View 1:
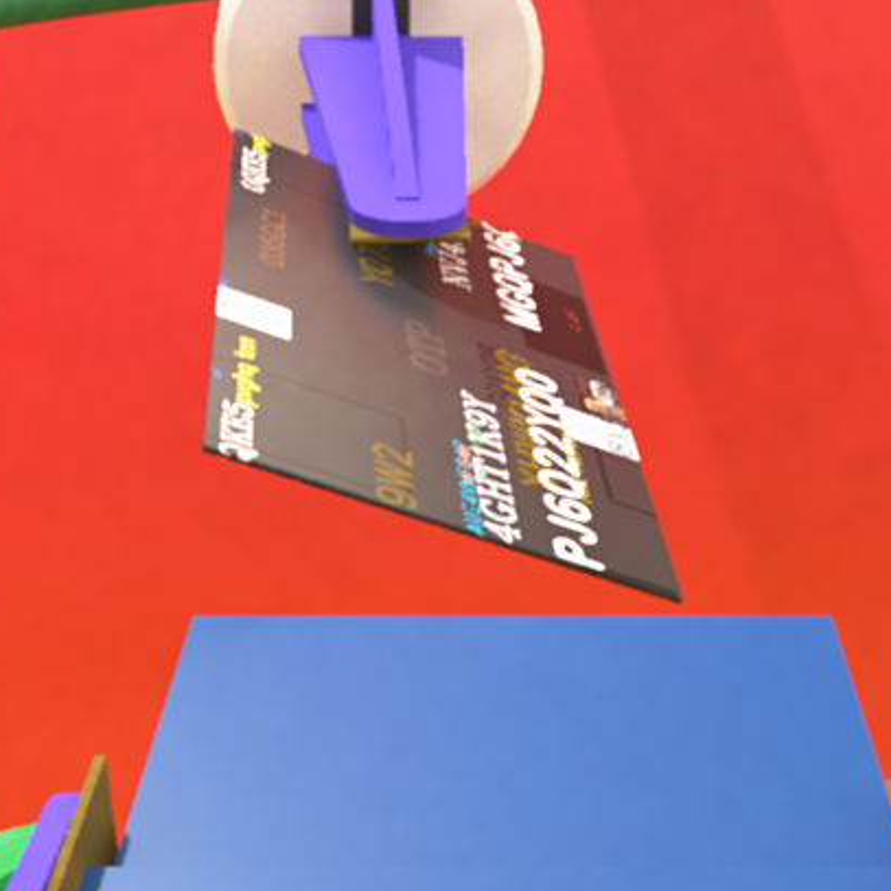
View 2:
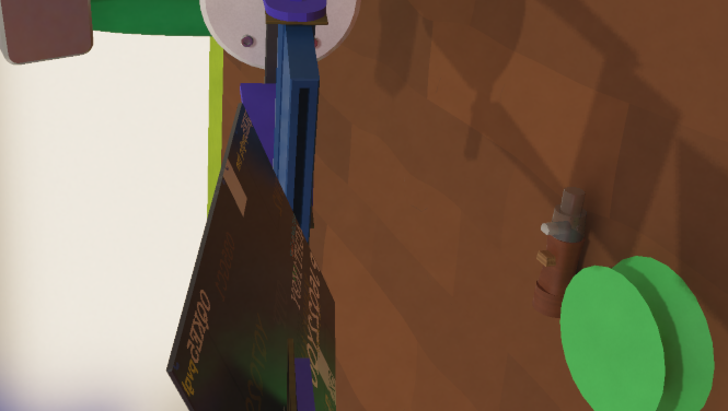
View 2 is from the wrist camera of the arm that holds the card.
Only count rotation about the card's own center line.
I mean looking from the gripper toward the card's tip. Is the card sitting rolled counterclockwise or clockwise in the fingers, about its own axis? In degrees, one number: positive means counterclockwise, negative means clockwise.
23.1
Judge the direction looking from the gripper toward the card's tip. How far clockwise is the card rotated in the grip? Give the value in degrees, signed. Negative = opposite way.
-23.1
